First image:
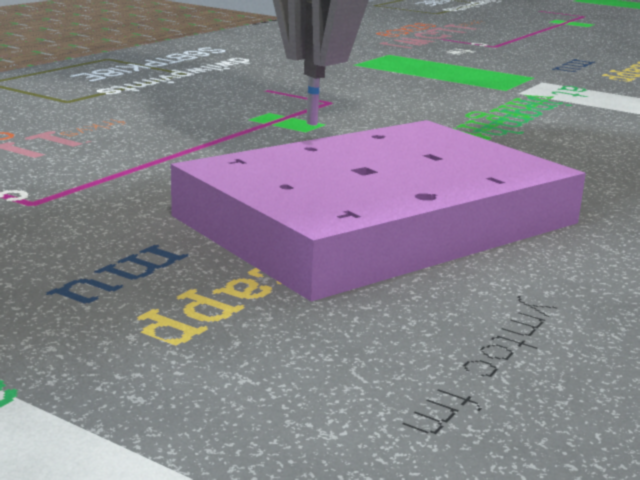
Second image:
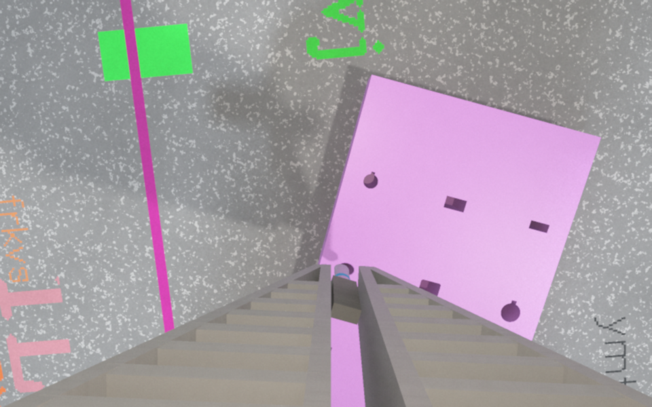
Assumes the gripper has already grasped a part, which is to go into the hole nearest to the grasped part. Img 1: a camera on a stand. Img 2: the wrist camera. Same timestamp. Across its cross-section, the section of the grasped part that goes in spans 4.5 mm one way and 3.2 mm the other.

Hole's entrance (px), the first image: [310, 148]
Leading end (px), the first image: [312, 123]
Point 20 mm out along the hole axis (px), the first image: [313, 87]
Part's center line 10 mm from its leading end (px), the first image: [313, 93]
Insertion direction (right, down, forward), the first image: [-0.04, 0.93, 0.38]
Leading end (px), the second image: [341, 269]
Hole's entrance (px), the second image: [345, 269]
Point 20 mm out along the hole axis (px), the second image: [347, 288]
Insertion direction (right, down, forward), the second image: [0.01, -0.14, 0.99]
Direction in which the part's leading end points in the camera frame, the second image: [0.00, -0.14, 0.99]
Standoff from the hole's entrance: 7.6 mm
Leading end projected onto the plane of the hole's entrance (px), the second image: [341, 262]
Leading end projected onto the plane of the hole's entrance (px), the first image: [311, 146]
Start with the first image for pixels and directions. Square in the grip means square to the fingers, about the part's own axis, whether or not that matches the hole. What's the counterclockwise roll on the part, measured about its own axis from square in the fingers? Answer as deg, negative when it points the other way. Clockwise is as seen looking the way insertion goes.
-14
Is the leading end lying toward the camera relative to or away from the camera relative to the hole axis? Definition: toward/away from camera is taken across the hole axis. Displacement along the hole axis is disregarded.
Away
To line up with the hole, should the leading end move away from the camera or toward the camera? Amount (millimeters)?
Toward, 2.6 mm
